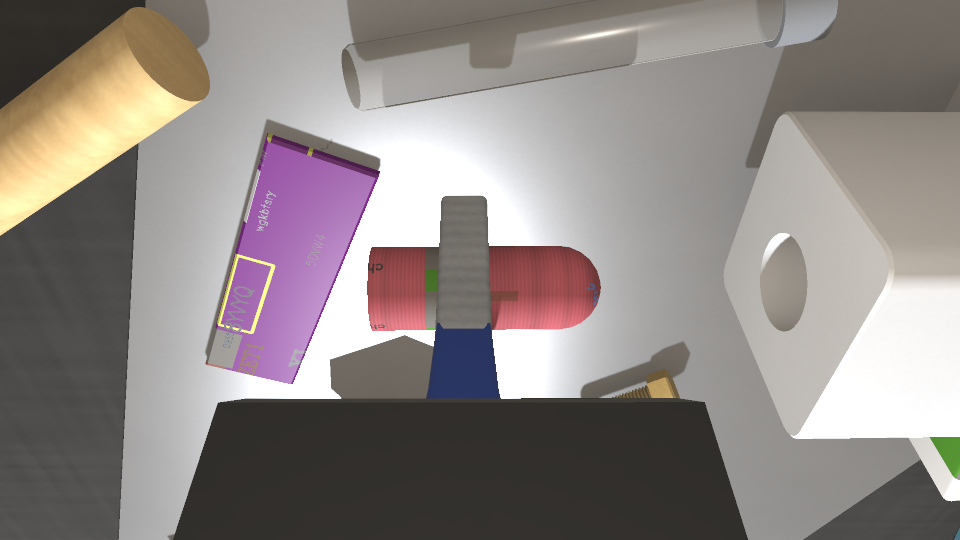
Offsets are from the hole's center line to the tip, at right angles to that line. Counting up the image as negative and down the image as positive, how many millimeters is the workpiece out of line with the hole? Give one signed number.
+1 mm

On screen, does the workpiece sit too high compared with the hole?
No

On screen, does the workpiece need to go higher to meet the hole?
Yes

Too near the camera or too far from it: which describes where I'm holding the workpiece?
Too far from it.
